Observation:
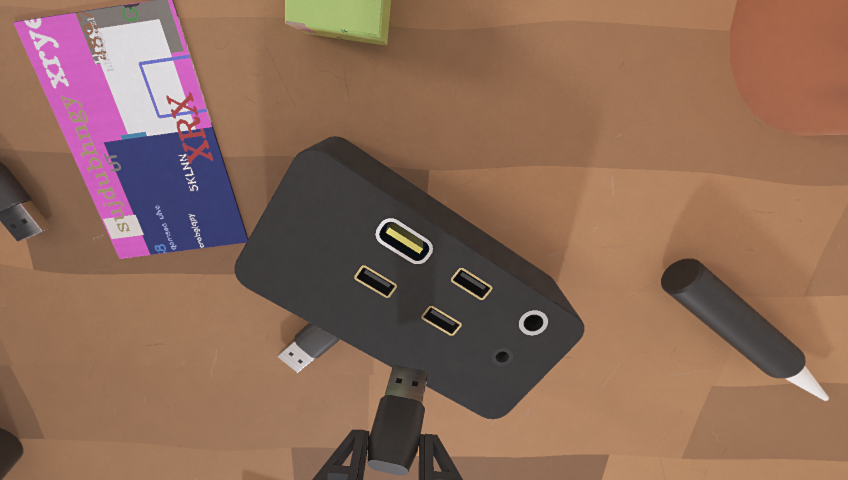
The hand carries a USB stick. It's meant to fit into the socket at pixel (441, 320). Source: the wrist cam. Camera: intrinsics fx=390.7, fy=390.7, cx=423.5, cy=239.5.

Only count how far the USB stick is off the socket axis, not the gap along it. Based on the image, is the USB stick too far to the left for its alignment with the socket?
Yes

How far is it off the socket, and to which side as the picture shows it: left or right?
11 mm to the left

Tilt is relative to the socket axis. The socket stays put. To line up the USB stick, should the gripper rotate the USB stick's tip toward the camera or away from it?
Rotate the tip 14° away from the camera.

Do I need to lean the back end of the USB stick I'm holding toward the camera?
Yes.

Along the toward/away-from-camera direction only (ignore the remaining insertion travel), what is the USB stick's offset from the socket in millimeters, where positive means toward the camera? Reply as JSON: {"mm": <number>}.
{"mm": -15}

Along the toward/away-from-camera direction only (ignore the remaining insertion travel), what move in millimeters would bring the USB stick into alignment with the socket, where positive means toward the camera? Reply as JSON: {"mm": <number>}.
{"mm": 15}

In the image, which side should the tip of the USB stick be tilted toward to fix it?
Left

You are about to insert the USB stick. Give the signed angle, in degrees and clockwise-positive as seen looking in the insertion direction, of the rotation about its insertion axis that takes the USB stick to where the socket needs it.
+29°
